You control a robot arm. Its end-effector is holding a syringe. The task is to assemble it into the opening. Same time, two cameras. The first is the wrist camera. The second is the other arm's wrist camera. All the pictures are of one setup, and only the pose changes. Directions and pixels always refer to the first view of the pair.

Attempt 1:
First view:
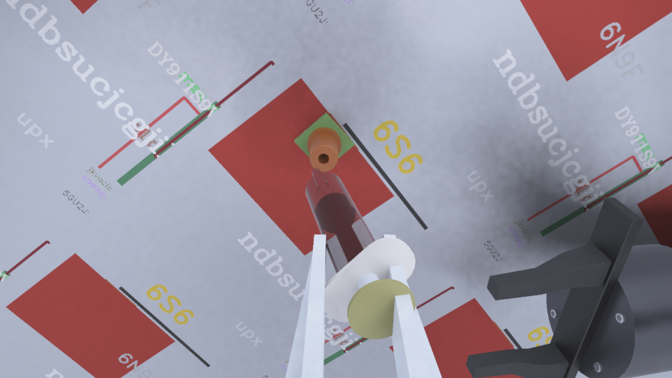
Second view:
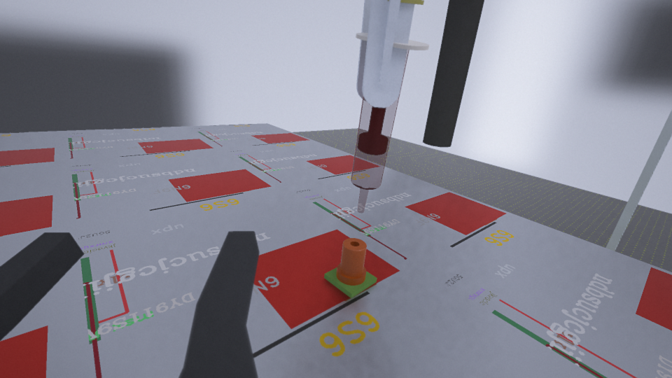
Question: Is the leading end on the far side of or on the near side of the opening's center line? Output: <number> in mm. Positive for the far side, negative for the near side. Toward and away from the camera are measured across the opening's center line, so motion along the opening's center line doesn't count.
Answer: -1.3
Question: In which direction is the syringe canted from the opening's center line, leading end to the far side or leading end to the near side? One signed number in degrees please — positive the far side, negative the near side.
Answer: +0.9
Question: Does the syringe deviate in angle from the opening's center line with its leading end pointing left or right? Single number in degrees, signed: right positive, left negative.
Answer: -12.1
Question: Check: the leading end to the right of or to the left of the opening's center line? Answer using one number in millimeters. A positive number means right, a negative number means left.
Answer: -3.4
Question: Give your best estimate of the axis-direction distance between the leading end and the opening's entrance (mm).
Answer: 20.7 mm

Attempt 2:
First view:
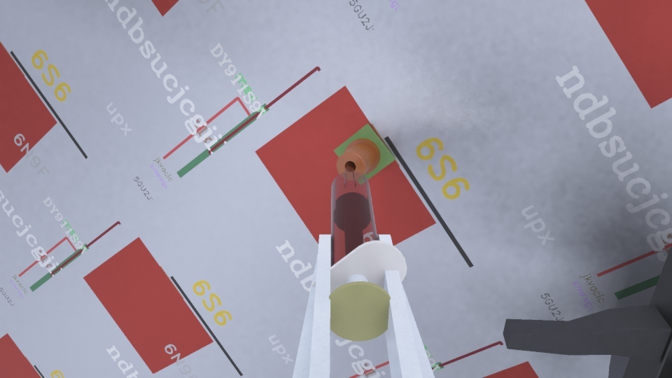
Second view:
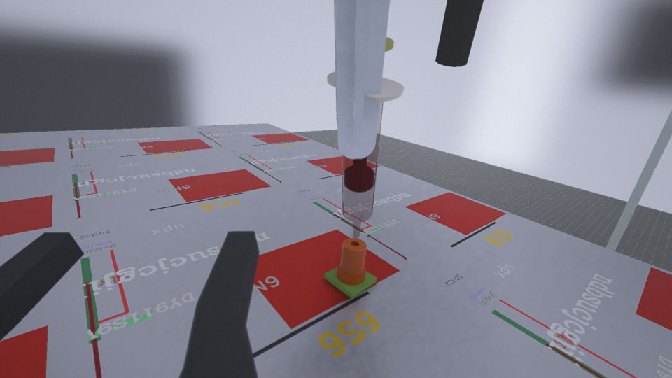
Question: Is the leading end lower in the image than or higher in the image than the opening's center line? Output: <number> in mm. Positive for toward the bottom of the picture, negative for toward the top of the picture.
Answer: +0.1
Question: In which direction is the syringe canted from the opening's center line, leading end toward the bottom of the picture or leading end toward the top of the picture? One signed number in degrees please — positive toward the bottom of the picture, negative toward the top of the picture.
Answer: -6.6
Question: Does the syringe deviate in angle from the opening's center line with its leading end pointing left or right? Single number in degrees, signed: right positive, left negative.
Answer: -18.8
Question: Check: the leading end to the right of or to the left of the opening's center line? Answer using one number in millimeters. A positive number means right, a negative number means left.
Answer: +1.4
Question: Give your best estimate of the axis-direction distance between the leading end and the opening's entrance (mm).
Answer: 6.3 mm

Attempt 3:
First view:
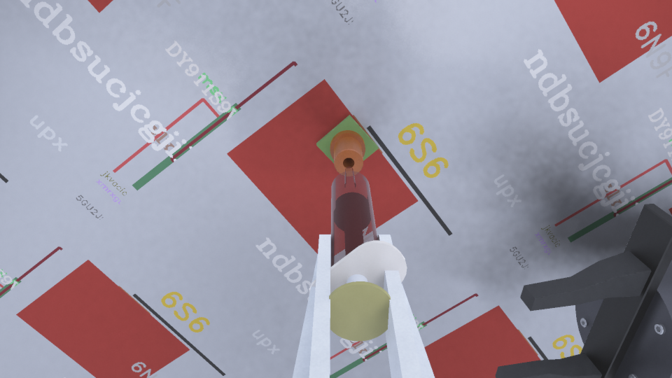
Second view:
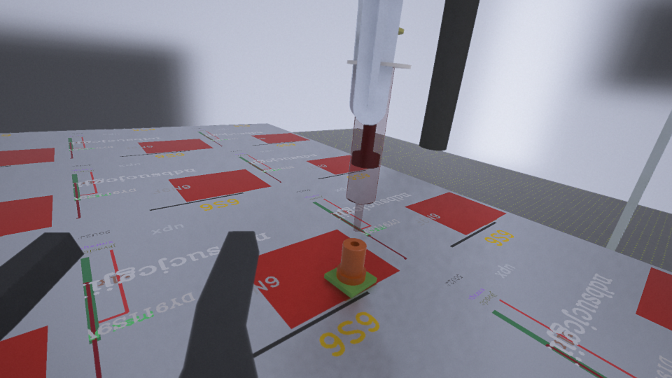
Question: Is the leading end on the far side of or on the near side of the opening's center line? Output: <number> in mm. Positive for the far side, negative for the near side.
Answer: 0.0
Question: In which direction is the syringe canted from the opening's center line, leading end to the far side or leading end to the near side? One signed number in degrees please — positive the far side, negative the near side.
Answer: 0.0
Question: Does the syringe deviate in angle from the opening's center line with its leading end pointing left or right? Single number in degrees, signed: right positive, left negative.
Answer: 0.0
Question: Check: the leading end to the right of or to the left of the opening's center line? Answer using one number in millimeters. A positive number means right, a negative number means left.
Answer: 0.0
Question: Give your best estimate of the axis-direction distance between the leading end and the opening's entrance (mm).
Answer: 9.5 mm

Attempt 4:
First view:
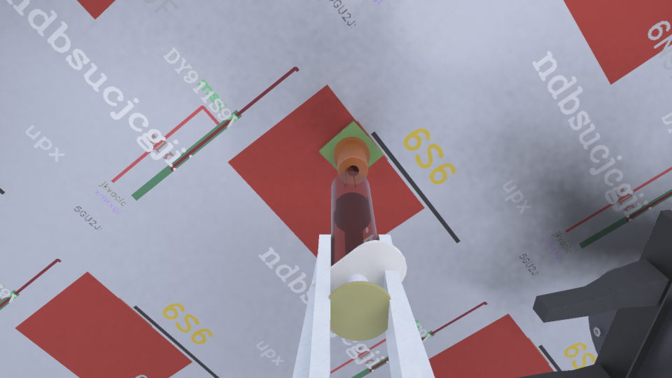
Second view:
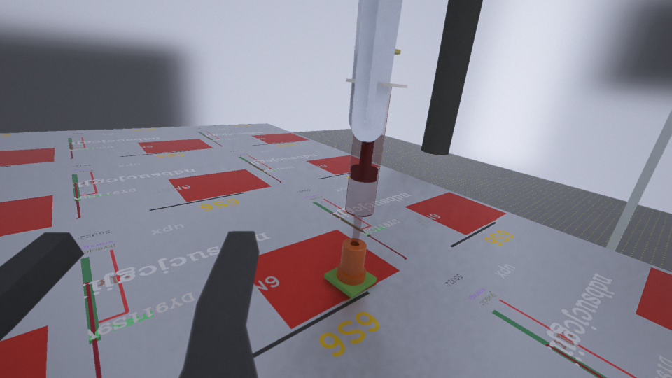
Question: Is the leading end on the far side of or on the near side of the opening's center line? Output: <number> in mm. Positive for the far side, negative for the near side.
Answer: -0.6
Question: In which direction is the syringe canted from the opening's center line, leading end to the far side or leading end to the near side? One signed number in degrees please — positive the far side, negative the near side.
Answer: 0.0
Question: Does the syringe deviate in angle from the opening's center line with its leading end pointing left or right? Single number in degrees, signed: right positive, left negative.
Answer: 0.0
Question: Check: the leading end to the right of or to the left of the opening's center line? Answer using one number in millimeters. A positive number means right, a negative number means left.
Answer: -1.9
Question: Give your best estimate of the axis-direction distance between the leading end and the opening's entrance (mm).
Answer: 0.8 mm

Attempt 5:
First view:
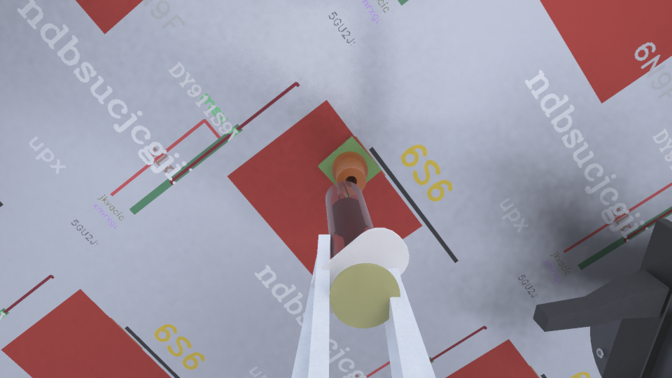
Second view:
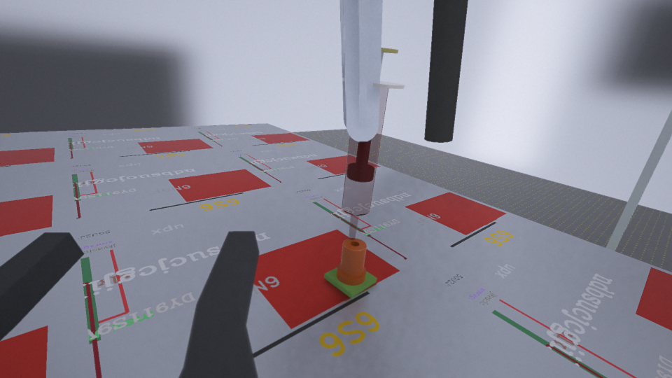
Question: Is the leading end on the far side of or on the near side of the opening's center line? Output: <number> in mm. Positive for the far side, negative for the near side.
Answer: +1.1
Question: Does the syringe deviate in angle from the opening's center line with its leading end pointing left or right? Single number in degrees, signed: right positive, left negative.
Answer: -2.8
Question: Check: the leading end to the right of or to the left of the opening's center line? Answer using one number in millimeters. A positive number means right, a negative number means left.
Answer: -4.9
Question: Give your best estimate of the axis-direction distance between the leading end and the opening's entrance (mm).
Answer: 1.0 mm

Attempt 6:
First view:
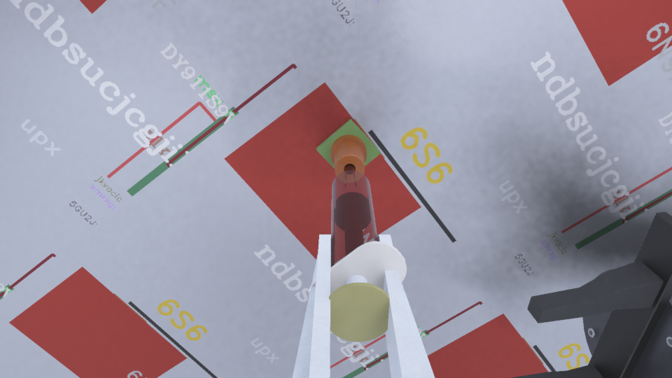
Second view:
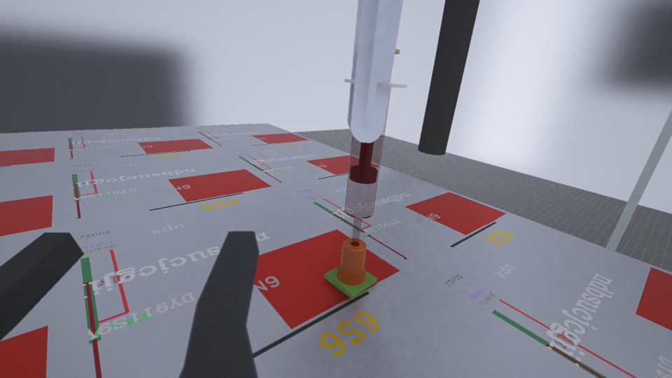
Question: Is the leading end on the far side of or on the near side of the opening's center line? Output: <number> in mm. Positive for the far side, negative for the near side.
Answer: -0.1
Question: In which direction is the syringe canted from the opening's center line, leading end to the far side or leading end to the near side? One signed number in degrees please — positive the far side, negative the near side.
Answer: -0.3
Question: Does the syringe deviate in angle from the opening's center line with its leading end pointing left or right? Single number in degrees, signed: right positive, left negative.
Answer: +0.2
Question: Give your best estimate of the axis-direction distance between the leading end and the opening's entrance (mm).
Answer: 0.7 mm
